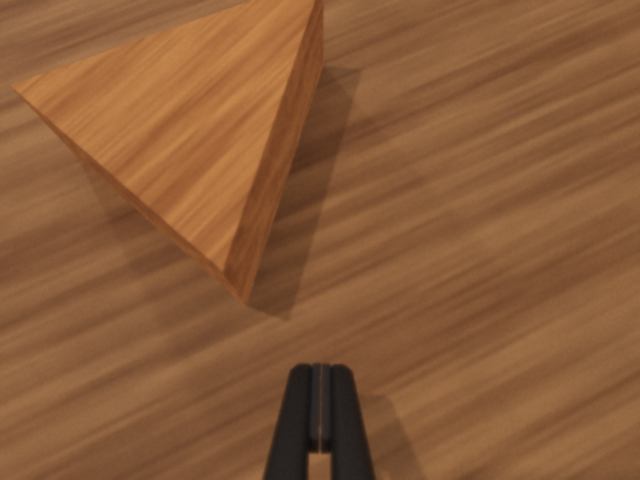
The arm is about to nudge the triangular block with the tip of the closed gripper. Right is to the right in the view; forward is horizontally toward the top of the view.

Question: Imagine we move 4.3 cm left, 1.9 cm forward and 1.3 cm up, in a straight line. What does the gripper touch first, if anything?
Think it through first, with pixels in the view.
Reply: Path of the gripper's tip: (321, 370) to (82, 256)
Height above the table: 3.0 cm to 4.3 cm
Nothing is in the way.
Answer: Nothing

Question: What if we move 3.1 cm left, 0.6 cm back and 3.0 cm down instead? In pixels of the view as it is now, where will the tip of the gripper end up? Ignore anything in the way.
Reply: (193, 407)

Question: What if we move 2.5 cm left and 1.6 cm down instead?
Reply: (210, 376)

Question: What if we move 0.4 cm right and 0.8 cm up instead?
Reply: (344, 366)
